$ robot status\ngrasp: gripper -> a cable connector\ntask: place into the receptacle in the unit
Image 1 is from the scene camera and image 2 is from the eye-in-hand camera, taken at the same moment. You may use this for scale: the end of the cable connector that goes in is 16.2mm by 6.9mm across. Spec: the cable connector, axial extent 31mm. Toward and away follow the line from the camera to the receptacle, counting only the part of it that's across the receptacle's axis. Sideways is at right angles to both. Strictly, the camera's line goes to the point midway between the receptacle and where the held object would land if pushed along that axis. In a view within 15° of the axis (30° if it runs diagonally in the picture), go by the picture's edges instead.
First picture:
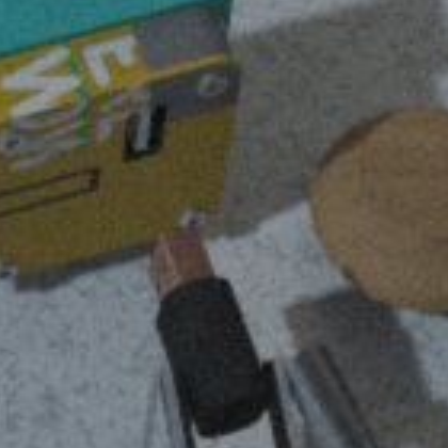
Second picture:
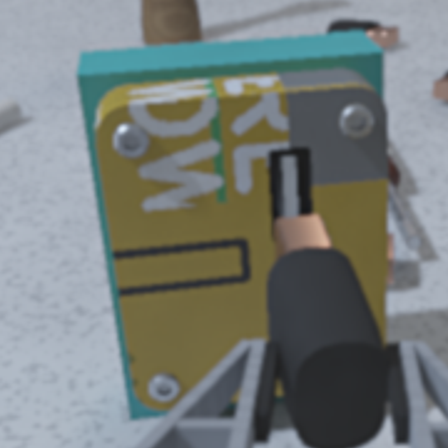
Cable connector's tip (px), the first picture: [171, 247]
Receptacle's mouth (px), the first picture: [144, 134]
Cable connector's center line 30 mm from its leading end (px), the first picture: [232, 410]
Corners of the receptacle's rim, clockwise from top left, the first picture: [127, 114], [168, 103], [161, 153], [122, 164]
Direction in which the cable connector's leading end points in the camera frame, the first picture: [-0.31, -0.87, 0.40]
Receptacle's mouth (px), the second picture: [291, 196]
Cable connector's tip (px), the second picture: [297, 264]
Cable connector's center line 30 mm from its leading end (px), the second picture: [340, 393]
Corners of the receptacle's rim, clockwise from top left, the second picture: [266, 149], [311, 145], [314, 239], [272, 244]
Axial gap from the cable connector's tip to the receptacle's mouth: 0.0204 m
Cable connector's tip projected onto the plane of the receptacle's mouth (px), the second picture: [277, 212]
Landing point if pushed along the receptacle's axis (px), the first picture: [130, 145]

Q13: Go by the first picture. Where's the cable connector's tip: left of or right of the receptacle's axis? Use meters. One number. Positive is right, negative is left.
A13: -0.0030

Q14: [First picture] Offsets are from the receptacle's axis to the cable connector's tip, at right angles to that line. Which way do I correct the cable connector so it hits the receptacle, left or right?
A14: right

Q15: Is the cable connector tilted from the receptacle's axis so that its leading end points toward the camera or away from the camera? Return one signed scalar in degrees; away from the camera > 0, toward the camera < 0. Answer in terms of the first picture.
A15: -6

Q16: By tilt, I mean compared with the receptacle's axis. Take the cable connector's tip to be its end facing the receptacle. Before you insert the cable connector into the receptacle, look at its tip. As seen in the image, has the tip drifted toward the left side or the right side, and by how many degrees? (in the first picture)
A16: The right side, 2 degrees

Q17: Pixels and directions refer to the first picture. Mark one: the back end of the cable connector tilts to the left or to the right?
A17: left
